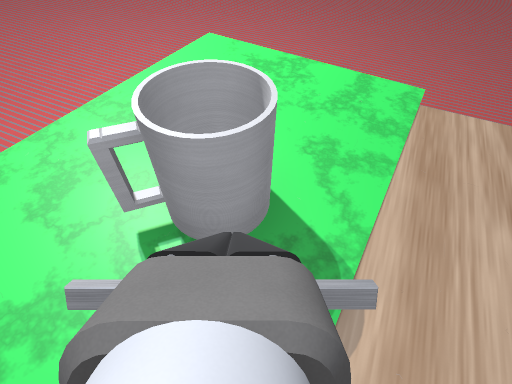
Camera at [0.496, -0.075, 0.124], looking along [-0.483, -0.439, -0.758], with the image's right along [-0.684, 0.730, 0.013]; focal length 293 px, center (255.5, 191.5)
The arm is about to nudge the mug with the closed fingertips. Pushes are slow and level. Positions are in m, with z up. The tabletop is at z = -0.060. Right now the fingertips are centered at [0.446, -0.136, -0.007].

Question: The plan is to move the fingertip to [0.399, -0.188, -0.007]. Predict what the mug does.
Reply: It slides, and turns counterclockwise by about 20° (seen from above).

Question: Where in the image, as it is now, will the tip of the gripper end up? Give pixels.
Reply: [228, 151]

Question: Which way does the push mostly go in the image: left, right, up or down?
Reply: up

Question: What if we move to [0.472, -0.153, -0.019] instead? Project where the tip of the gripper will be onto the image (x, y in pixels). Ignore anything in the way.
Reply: [174, 266]

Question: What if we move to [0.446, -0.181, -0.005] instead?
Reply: [177, 194]

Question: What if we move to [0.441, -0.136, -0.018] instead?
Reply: [240, 246]

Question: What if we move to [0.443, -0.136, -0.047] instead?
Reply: [239, 272]

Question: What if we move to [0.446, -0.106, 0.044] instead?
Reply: [286, 216]

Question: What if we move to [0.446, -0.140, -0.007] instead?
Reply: [226, 237]

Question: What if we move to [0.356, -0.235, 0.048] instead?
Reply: [223, 25]

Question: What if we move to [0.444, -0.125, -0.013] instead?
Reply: [251, 259]
